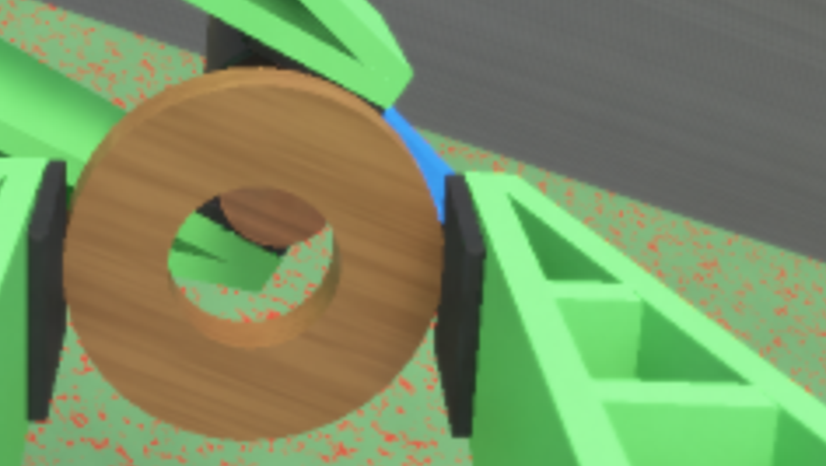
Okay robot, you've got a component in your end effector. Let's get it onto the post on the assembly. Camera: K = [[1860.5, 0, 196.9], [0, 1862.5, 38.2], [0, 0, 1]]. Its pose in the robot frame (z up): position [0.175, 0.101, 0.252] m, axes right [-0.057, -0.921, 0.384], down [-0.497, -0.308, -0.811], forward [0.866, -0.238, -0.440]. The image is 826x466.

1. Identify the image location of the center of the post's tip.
(279, 191)

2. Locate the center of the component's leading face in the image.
(249, 244)

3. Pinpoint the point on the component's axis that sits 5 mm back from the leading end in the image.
(254, 265)

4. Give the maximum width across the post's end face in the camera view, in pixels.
120 px

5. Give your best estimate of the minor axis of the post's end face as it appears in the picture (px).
111 px

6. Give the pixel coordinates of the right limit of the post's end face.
(339, 190)

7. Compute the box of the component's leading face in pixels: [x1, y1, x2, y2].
[63, 66, 433, 412]

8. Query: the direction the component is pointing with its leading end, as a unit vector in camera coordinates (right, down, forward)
[-0.05, -0.28, 0.96]

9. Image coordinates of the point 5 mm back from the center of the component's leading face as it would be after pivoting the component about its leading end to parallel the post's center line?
(249, 267)

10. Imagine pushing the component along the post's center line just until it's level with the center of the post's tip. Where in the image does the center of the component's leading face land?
(249, 189)

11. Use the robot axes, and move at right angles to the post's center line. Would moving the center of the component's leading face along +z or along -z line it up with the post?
+z

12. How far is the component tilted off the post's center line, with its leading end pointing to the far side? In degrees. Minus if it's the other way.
1

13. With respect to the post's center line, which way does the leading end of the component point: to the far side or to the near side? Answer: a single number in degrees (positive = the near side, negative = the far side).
-1

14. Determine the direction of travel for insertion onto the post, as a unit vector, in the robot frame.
[0.97, -0.16, -0.17]

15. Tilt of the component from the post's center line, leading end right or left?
Left

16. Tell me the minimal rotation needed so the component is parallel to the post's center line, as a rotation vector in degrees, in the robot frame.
[-1, -3, -4]

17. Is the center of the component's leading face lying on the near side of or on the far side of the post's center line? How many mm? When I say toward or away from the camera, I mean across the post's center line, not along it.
Near side, 0.2 mm

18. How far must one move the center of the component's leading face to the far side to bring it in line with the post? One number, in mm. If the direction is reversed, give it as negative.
0.2

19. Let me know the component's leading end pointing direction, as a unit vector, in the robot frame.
[0.97, -0.09, -0.22]

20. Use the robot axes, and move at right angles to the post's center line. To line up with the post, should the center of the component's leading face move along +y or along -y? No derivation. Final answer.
-y
